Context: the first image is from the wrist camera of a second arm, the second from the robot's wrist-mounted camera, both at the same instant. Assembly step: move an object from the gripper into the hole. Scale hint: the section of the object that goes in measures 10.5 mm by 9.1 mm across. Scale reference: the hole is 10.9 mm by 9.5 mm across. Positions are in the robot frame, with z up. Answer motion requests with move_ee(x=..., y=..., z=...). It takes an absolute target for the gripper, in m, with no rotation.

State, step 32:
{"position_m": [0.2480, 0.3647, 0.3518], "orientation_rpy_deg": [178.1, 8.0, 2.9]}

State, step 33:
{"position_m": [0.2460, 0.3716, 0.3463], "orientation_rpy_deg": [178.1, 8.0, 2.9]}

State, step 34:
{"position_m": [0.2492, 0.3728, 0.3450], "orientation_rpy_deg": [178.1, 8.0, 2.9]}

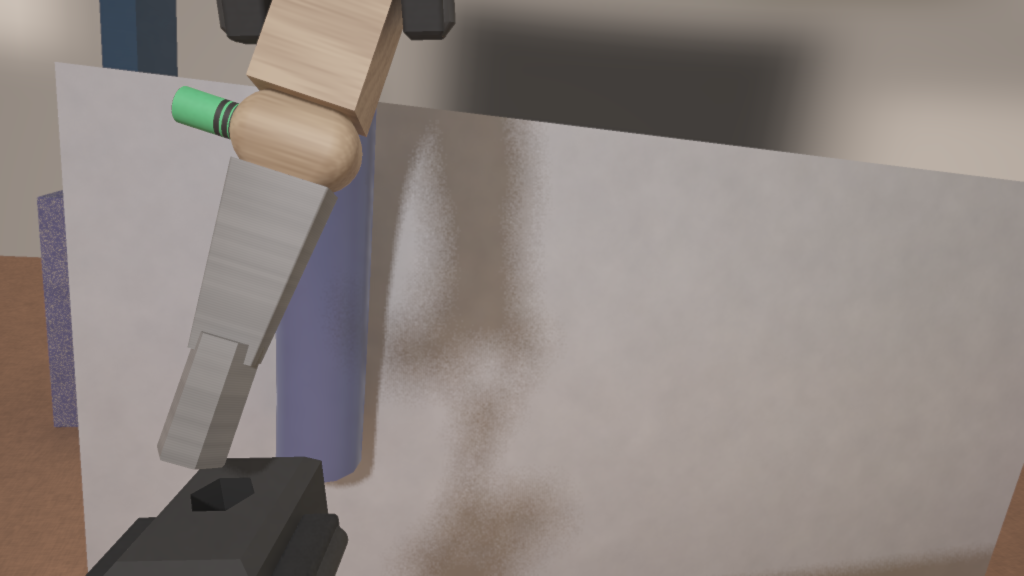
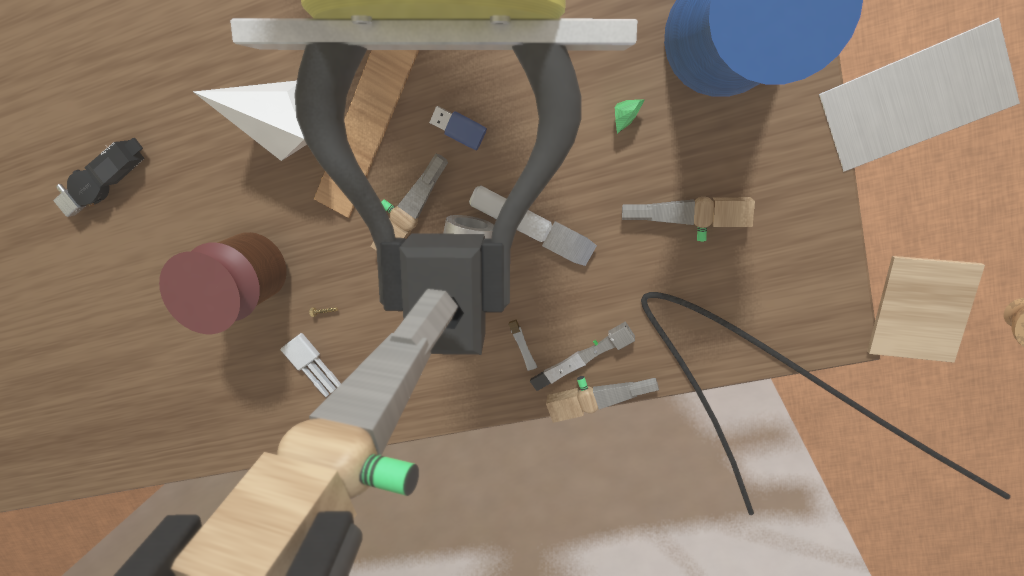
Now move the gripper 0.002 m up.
move_ee(x=0.2492, y=0.3728, z=0.3470)
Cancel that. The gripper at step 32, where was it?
[0.2480, 0.3647, 0.3518]
